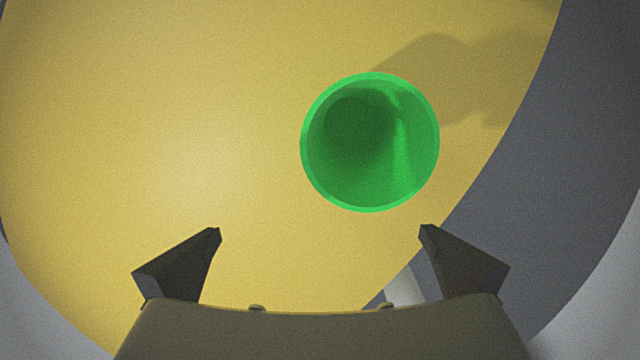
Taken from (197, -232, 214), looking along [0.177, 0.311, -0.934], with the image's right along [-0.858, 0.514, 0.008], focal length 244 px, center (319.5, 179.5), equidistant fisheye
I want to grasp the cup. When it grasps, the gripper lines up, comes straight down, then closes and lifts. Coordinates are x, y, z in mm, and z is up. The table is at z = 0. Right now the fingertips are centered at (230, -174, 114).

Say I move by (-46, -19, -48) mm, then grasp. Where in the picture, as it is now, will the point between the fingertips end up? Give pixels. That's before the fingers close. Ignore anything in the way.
(367, 136)

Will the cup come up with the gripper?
Yes
